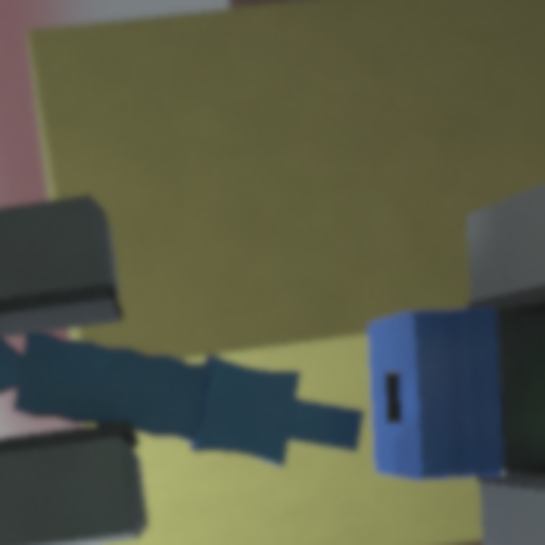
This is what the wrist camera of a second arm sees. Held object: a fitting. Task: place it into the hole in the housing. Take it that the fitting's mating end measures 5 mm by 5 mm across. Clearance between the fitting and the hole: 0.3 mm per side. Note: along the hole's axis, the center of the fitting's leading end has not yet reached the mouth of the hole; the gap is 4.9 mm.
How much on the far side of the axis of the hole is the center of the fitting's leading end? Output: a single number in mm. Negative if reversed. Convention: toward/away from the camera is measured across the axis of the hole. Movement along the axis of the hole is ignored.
-0.1

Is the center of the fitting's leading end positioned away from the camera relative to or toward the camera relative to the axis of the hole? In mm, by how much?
Toward, 0.1 mm

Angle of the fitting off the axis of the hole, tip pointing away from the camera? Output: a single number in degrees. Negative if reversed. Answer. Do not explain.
2

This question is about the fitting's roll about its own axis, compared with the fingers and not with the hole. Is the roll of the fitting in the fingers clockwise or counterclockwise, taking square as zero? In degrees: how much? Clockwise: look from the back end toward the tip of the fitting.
Can't tell exactly from this view: somewhere between 31° clockwise and 4° counterclockwise. I'd look again from closer, or from another side.

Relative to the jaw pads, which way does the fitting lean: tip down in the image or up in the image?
Down

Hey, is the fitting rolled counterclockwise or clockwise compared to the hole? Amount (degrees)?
Can't tell exactly from this view: somewhere between 5° clockwise and 31° counterclockwise. I'd look again from closer, or from another side.

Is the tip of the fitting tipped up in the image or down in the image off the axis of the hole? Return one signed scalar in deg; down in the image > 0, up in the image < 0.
13

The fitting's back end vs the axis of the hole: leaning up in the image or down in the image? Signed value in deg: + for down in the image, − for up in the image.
-13
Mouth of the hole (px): [392, 397]
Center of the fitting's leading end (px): [355, 430]
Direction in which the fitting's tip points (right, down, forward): [0.98, 0.17, 0.14]
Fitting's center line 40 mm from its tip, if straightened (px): [18, 449]
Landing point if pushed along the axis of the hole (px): [394, 428]
